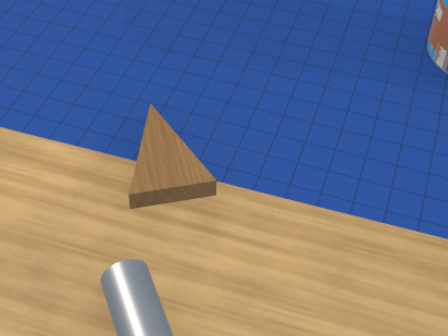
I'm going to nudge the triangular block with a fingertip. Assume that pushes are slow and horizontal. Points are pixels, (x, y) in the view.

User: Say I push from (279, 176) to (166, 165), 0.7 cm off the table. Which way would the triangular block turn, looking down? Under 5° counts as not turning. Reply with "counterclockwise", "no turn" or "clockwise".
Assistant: clockwise
